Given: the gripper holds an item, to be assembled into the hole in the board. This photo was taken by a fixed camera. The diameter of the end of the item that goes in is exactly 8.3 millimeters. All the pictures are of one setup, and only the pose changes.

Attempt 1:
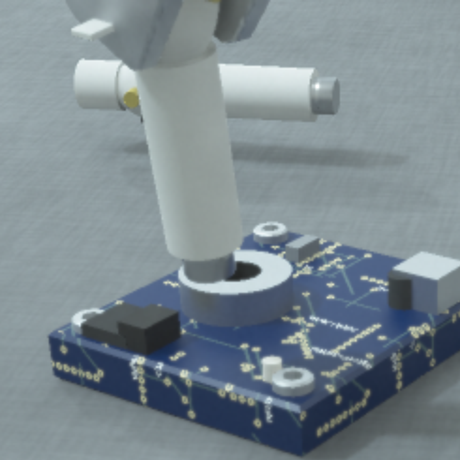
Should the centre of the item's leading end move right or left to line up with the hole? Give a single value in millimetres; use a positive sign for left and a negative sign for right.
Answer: -4.1

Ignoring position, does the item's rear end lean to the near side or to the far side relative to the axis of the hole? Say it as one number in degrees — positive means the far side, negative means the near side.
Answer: -6.4

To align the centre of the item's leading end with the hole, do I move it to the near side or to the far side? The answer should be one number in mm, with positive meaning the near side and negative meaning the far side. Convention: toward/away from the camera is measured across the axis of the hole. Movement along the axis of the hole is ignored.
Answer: -27.2

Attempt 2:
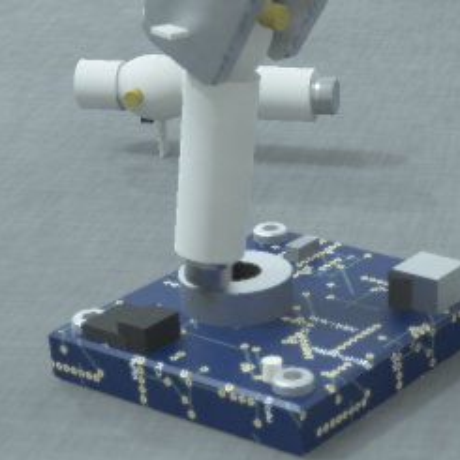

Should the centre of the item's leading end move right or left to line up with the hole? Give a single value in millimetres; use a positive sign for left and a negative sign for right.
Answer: -4.9

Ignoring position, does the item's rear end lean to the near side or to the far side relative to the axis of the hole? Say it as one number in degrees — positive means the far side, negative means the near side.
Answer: +0.4

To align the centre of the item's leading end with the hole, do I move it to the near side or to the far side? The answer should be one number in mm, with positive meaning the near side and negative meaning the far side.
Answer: -5.5

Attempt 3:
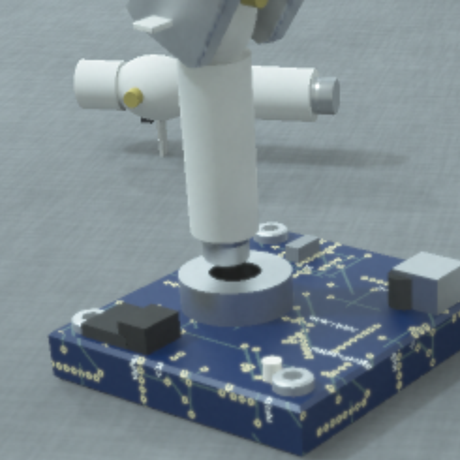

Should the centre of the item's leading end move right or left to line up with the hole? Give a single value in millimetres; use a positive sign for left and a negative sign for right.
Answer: -1.3

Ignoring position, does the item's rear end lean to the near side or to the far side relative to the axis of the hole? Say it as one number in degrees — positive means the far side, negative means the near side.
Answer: -2.9

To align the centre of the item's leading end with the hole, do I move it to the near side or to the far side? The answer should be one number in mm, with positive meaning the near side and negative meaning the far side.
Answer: -0.4
